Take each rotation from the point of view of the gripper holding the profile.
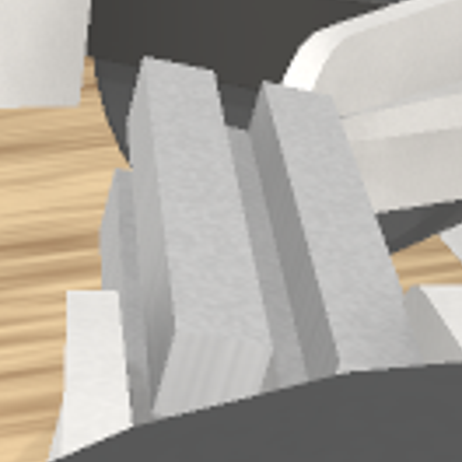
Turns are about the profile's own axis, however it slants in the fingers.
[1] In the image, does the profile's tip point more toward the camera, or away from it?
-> Away
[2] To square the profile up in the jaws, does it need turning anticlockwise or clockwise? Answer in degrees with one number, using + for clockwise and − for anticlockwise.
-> -13
